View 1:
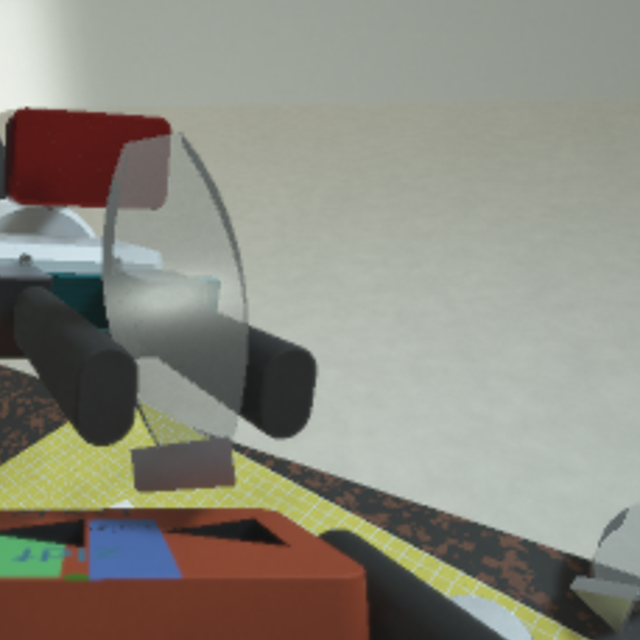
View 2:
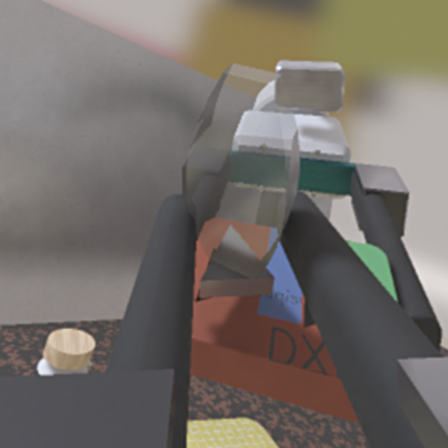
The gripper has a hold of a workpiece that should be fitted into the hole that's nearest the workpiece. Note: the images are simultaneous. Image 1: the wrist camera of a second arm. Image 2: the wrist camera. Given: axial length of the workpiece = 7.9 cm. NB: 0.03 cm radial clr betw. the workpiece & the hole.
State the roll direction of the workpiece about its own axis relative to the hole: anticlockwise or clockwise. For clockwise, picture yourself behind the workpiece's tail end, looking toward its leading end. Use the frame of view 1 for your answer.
clockwise
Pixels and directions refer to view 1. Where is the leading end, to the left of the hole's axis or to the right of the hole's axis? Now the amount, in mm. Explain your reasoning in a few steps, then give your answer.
Leading end at [201, 487], hole at [233, 531]
Gap along the axis ≈ 7.5 mm
Pushed straight in, it lands at [203, 524]
Its miss has a component of 30.3 px to the left
Scale that way ≈ 5.13 px/mm
Offset = 30.3 / 5.13 = 5.9 mm
So: left, 5.9 mm
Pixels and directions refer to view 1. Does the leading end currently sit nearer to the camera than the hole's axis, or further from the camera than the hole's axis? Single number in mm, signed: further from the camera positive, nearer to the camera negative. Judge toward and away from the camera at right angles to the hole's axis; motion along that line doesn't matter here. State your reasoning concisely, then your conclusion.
View 1: leading end at [201, 487], hole at [233, 531]
View 2: leading end at [233, 276], hole at [223, 276]
Let g be the gap along the axis, d the offset away from view 1's camera, and s the offset to the right in view 1
s ≈ -5.9 mm
In view 1 it looks 8.3 mm out along the axis: 0.98 g + 0.21 d = 8.3
In view 2 it looks -0.1 mm out along the axis: 0.68 g - 0.67 d + 0.3 s = -0.1
Solving: g = 7.4 mm, d = 5.0 mm
So: 5.0
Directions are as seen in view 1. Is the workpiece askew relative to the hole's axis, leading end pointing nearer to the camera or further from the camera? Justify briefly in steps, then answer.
If it were straight, the workpiece would be seen about 81° from end-on
It's seen about 88° from end-on
Its tail end leans 88 - 81 = 7° further from the camera, so its leading end points nearer to the camera
So: nearer
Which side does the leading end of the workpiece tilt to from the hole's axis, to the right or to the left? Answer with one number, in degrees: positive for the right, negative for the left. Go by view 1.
6
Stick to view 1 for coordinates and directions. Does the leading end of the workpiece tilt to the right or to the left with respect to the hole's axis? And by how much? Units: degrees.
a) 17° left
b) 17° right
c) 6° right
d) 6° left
c
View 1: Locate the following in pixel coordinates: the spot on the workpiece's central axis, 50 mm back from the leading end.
[169, 259]
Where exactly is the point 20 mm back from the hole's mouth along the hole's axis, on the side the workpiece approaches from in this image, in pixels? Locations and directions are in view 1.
[229, 427]
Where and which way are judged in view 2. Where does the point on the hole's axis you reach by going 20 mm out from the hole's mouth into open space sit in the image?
[223, 231]
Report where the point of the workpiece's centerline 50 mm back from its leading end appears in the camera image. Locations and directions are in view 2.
[243, 163]
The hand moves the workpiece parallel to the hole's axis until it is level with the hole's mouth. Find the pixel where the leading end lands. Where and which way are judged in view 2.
[233, 293]
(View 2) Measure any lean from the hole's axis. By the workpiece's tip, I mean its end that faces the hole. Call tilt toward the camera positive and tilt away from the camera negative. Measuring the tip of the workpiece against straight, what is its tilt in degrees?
-9°
